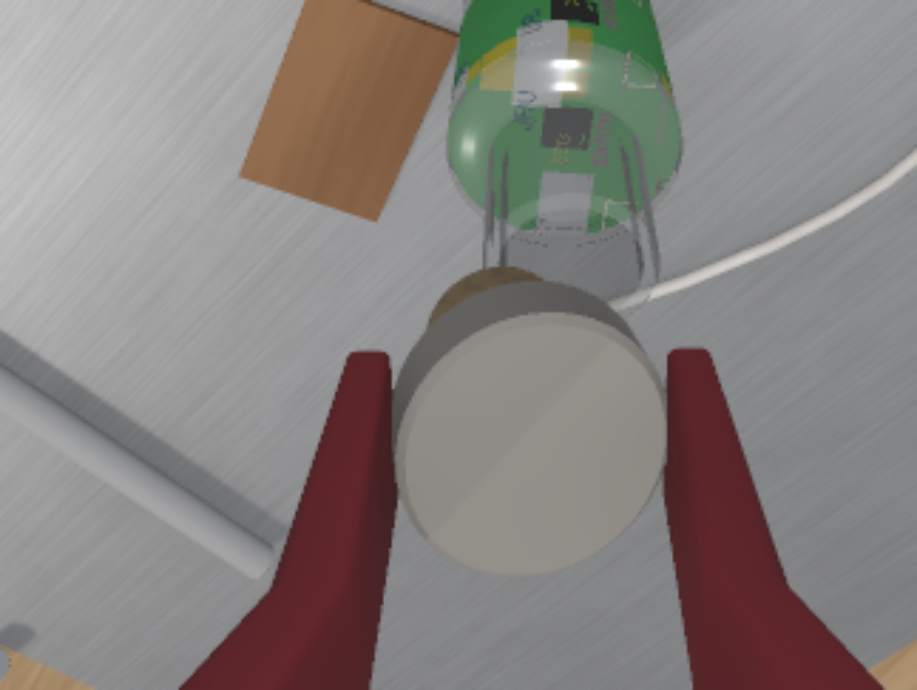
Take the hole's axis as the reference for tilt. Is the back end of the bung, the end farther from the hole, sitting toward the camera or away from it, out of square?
Toward the camera
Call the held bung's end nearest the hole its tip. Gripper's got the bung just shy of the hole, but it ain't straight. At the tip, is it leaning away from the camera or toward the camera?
Away
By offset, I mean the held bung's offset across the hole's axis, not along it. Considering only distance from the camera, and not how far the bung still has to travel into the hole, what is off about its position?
It is too close to the camera
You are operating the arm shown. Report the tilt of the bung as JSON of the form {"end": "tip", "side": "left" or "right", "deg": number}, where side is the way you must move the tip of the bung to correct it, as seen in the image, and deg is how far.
{"end": "tip", "side": "right", "deg": 12.1}
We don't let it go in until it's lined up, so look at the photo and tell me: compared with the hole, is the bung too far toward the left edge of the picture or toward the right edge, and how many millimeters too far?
Toward the left edge, 11.2 mm
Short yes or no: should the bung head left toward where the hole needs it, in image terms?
No
